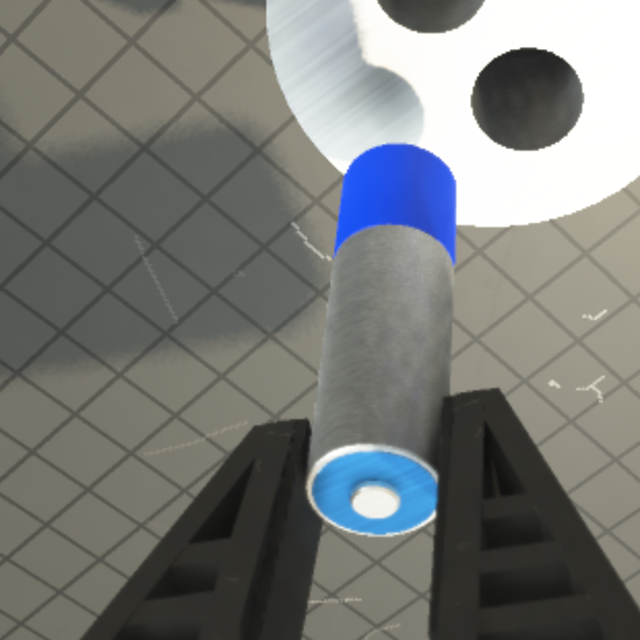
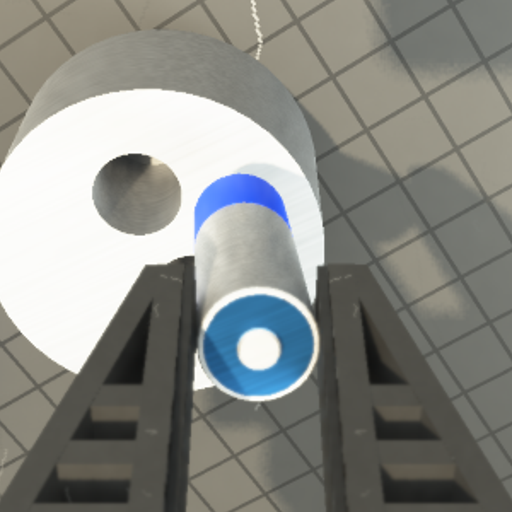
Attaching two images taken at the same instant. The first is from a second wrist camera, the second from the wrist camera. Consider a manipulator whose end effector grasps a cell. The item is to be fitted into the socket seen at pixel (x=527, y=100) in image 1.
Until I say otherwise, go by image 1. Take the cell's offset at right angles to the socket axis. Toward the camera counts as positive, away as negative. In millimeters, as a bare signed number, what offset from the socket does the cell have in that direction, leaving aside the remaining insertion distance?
-5.2
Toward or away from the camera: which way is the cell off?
Away from the camera
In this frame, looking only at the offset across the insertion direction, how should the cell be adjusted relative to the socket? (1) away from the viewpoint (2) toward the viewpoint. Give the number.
2
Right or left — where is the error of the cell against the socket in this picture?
Left
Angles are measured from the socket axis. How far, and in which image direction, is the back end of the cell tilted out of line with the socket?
1.7° to the left
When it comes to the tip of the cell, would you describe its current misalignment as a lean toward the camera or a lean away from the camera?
Toward
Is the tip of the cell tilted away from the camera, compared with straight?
No
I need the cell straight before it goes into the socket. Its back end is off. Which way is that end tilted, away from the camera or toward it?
Away from the camera.
